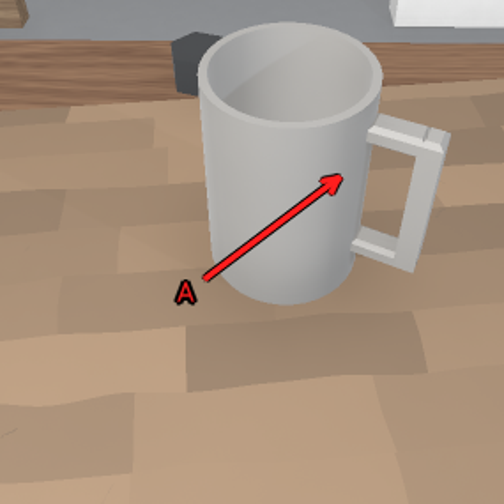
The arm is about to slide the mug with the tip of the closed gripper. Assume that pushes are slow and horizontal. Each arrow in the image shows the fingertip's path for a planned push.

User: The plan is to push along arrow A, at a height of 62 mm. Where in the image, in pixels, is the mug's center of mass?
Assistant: (298, 181)

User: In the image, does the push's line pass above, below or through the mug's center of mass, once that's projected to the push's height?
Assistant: Below it

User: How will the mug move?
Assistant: It slides, and turns counterclockwise by about 30° (seen from above).
